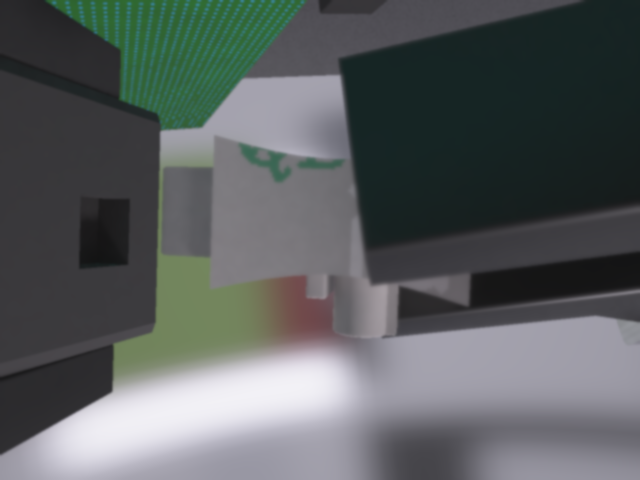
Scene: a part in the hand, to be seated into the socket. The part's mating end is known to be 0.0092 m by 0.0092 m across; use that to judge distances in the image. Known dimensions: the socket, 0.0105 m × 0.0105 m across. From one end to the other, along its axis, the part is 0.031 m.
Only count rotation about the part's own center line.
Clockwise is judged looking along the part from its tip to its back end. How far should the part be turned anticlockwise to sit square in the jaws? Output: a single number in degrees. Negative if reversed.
24
